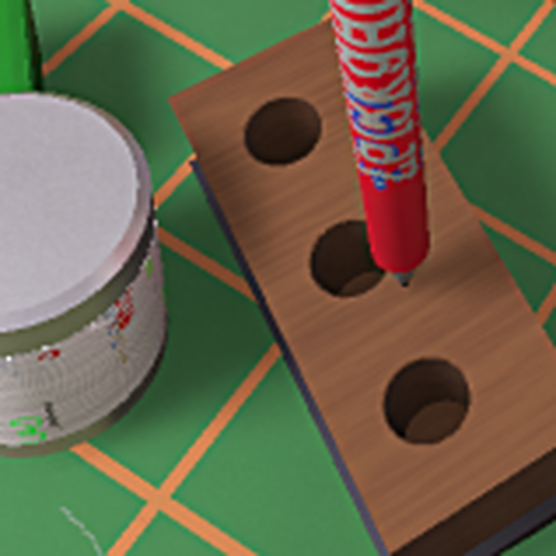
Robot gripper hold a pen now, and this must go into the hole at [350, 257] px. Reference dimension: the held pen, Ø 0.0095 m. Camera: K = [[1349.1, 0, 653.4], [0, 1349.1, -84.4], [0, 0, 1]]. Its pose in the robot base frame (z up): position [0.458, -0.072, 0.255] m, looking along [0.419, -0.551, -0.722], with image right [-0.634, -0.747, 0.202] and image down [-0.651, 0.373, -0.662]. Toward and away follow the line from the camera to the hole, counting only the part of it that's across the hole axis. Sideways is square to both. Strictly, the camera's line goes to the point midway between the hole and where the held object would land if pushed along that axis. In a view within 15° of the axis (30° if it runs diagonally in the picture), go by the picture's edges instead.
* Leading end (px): (405, 284)
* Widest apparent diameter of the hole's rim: 84 px
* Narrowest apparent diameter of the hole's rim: 73 px
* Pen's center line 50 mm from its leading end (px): (390, 159)
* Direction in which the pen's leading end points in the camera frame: [-0.10, 0.58, 0.81]
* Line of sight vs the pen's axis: 21 deg
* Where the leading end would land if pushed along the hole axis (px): (405, 285)
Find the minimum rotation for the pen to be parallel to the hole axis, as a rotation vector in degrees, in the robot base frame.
[-4, 3, -1]
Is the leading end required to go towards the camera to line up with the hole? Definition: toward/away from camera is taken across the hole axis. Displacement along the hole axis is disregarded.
No
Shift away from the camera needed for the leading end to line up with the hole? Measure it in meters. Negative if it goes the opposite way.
0.0090
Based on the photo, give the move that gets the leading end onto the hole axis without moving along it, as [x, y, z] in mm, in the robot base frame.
[10.3, 4.5, -1.3]
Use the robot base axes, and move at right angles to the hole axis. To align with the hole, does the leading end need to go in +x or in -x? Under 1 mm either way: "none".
+x
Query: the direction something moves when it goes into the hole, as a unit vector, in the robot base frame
[-0.03, -0.21, -0.98]
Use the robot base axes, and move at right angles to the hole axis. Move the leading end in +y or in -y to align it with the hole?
+y
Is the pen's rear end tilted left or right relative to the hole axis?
Right
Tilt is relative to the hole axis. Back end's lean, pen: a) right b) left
a
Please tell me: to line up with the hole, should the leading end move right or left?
Left
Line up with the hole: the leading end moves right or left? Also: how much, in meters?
Left, 0.0069 m
